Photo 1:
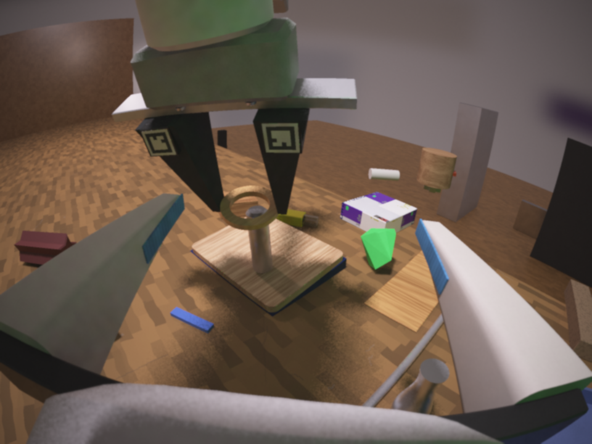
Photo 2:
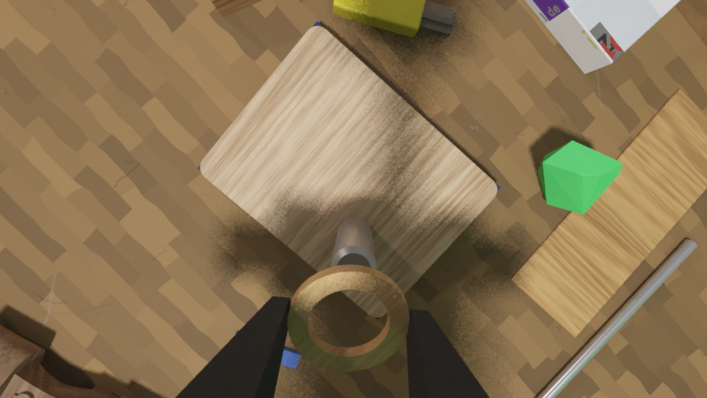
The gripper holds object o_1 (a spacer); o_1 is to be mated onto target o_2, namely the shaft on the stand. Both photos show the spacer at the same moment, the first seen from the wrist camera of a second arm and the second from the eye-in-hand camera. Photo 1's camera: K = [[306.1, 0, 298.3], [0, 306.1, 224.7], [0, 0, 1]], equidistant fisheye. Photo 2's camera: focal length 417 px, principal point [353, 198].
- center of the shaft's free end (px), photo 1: [256, 209]
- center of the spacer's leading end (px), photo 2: [348, 315]
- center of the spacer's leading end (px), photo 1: [250, 209]

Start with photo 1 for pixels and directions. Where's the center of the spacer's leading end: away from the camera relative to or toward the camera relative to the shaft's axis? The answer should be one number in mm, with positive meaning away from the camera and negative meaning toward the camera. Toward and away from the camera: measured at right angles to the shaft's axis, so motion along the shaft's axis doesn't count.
-12

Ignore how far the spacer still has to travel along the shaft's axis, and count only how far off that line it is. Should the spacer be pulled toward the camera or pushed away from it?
pushed
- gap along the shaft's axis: 7 mm

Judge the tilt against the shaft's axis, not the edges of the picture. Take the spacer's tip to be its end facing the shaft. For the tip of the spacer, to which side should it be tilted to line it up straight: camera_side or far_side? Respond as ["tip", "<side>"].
["tip", "camera_side"]

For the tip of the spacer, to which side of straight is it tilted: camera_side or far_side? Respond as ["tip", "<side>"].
["tip", "far_side"]
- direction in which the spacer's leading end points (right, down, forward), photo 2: [-0.06, -0.37, 0.93]
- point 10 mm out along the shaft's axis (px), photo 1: [255, 196]
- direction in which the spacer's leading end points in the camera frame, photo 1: [-0.04, 0.70, 0.72]
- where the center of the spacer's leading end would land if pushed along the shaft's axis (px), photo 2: [348, 306]
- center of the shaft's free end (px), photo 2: [353, 269]
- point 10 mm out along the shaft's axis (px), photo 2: [353, 280]
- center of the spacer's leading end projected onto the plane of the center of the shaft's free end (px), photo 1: [251, 219]

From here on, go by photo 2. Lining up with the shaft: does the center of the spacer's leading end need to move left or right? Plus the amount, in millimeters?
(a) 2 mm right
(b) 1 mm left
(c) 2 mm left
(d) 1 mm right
d

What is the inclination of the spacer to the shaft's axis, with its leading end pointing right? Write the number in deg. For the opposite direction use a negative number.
-4

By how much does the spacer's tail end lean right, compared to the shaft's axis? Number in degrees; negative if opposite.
+4
